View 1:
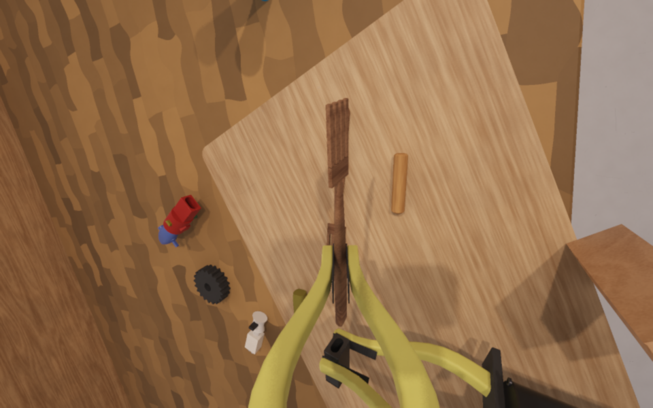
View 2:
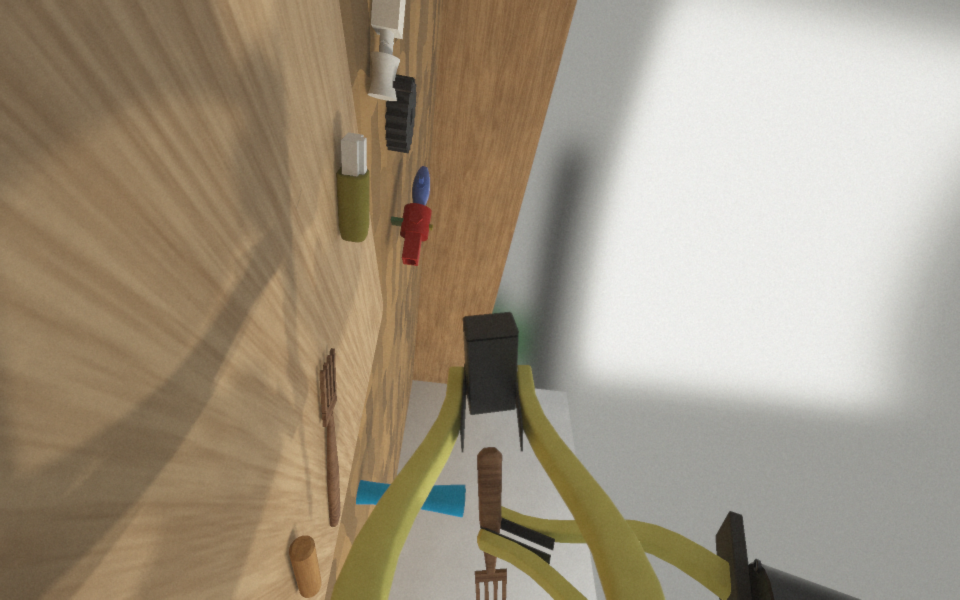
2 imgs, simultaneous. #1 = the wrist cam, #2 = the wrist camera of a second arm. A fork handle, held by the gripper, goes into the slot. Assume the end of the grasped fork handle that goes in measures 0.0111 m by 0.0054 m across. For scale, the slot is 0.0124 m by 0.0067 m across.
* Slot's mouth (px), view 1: (337, 345)
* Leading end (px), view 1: (341, 322)
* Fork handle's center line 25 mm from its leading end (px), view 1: (340, 297)
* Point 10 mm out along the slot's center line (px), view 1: (336, 336)
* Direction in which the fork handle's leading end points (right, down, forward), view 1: [0.04, 0.87, 0.48]
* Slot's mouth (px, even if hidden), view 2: (490, 401)
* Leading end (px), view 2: (489, 450)
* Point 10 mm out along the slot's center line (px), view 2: (490, 418)
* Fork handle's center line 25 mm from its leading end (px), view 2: (489, 485)
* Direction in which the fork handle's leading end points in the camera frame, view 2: [-0.02, -0.84, -0.54]
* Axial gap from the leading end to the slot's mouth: 25.9 mm
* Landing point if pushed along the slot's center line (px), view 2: (489, 408)
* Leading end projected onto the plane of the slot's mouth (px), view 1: (341, 346)
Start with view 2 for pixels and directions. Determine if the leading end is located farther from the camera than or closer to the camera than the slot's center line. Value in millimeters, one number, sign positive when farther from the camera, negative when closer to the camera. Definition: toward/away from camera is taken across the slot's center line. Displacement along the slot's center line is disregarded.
-3.5
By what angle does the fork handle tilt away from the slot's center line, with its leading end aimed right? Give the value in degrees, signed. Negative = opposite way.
0
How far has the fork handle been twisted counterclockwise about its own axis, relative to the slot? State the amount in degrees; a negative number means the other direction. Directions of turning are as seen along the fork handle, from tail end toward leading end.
4
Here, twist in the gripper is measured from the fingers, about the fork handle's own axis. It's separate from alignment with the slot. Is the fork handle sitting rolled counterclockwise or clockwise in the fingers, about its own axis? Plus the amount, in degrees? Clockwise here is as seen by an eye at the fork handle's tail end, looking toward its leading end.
27° clockwise
